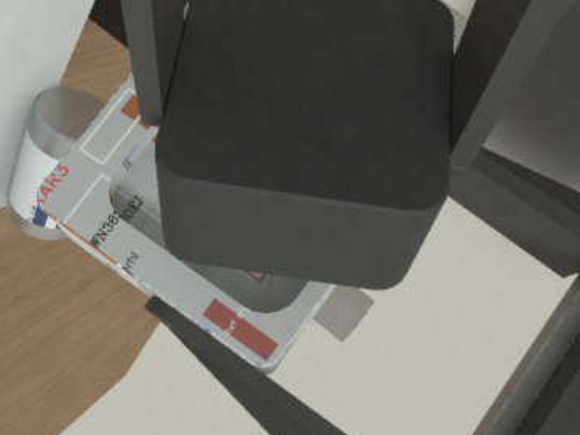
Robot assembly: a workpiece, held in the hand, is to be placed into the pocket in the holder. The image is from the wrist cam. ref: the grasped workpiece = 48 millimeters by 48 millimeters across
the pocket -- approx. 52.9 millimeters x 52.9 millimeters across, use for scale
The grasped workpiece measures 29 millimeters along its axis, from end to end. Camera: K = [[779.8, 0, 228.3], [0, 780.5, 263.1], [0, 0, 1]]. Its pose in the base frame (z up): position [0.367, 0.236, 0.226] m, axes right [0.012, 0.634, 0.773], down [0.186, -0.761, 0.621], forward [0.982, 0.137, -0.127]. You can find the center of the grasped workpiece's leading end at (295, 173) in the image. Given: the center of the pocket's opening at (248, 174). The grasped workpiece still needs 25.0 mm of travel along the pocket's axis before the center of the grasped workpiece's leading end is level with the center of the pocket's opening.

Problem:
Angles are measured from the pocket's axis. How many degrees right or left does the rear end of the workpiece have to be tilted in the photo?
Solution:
3° left.
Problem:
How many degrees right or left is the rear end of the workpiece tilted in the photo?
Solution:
3° right.
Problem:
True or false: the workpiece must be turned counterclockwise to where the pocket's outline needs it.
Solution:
False
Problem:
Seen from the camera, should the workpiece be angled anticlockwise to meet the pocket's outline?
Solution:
No
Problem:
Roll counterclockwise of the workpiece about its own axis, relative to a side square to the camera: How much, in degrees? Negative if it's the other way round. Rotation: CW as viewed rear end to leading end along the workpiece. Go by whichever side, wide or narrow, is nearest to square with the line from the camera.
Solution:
2
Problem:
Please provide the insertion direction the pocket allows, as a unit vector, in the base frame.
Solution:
[1.00, 0.00, 0.04]
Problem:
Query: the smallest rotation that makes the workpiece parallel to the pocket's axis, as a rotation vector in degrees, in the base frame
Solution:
[0, 6, 14]
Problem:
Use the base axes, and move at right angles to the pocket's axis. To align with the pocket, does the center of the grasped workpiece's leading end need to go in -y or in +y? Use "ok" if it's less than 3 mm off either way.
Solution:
ok
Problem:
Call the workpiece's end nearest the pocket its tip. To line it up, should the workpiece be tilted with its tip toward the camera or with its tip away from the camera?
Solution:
Tilt it 15° with its tip away from the camera.
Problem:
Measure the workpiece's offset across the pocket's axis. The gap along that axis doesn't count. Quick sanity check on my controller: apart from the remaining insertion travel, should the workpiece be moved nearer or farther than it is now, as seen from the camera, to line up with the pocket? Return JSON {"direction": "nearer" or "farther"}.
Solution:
{"direction": "farther"}
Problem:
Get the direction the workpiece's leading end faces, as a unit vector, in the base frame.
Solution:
[0.96, -0.24, 0.14]
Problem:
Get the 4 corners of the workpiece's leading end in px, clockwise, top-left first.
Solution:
(201, 69), (414, 98), (403, 293), (160, 257)
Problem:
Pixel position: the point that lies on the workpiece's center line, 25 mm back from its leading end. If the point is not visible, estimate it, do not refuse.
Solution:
(309, 94)
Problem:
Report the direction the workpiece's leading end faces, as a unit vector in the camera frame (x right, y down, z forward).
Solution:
[-0.03, 0.45, 0.89]
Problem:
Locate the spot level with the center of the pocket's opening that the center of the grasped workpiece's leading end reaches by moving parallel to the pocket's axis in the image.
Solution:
(290, 207)
